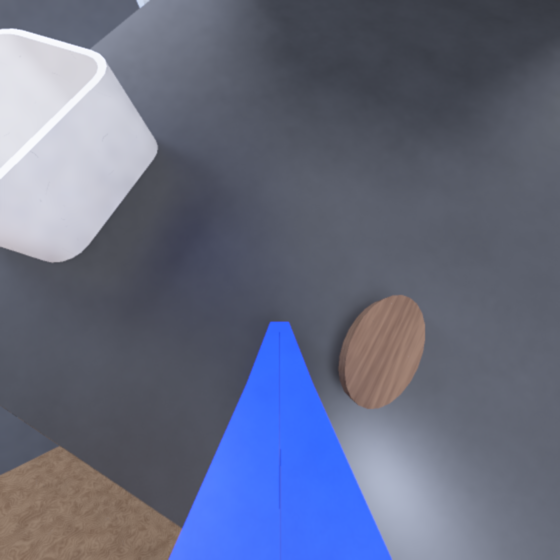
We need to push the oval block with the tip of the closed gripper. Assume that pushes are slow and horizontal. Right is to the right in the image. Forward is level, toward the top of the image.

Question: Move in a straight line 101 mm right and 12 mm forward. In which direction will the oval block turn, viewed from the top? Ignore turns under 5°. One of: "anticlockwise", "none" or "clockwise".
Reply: clockwise
